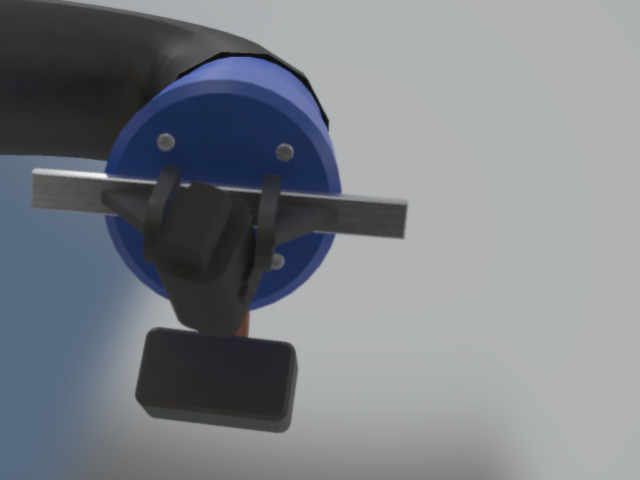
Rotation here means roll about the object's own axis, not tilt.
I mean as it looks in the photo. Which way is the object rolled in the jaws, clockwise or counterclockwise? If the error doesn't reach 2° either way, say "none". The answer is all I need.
Clockwise

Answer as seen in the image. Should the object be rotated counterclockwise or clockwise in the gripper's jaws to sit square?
Counterclockwise
